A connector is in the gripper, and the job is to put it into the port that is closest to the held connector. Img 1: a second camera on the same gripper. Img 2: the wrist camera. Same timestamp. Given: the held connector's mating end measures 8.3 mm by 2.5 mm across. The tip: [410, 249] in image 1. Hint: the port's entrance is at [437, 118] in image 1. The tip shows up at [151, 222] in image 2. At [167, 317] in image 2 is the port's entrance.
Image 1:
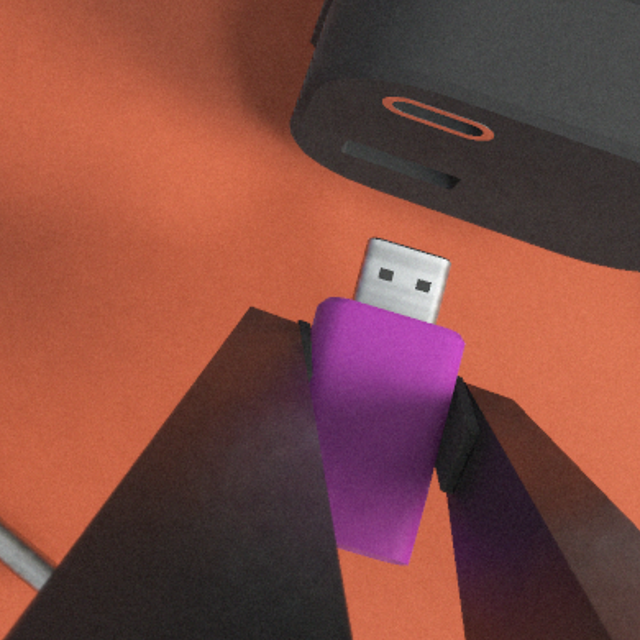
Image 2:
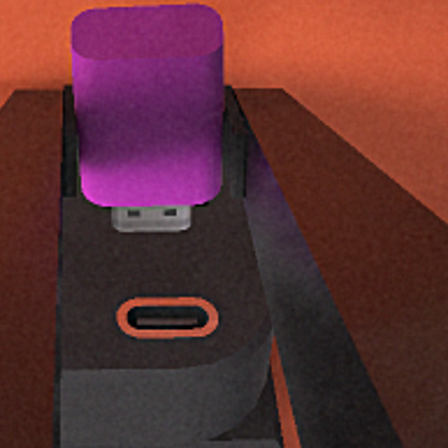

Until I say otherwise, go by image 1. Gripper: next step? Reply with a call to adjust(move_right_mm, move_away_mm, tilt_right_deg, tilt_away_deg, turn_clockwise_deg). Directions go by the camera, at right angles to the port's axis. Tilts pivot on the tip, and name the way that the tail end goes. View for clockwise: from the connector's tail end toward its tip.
adjust(-1.4, -3.7, -3, 2, -2)
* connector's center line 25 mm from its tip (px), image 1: [343, 505]
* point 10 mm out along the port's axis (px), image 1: [405, 216]
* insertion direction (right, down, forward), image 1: [0.33, -0.93, 0.16]
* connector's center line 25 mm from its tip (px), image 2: [147, 59]
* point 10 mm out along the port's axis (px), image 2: [171, 260]
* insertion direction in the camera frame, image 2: [0.06, 0.73, 0.68]
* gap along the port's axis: 12.0 mm
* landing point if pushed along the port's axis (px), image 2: [148, 291]
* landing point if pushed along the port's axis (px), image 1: [447, 134]
